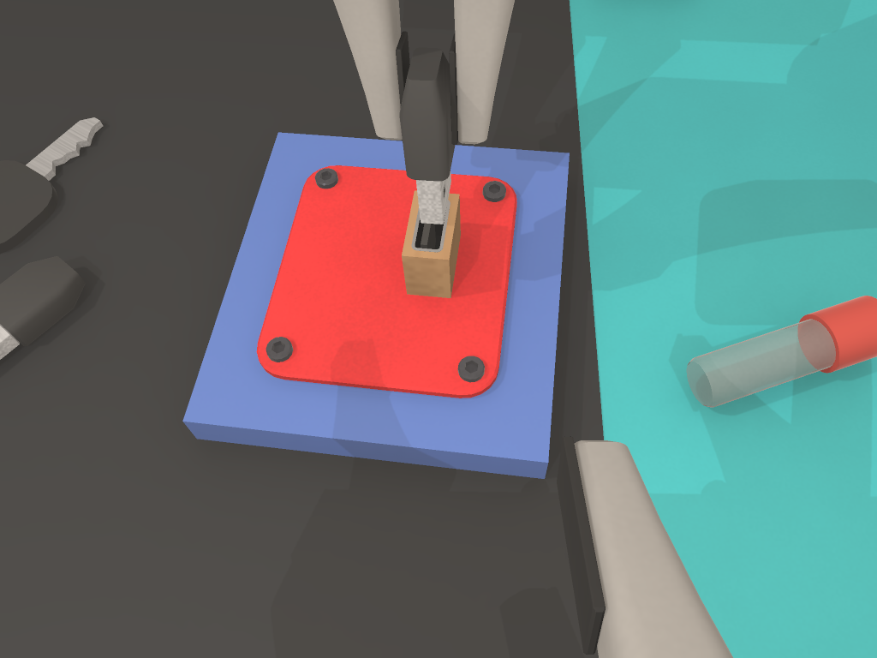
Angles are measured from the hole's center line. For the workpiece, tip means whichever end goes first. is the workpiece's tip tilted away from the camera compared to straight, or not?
no
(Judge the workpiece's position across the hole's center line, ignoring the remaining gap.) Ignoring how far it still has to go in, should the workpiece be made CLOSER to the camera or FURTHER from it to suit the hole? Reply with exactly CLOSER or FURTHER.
FURTHER
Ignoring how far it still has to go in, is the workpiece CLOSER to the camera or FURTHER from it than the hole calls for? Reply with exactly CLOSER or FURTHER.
CLOSER
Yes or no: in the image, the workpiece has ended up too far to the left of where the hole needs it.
No
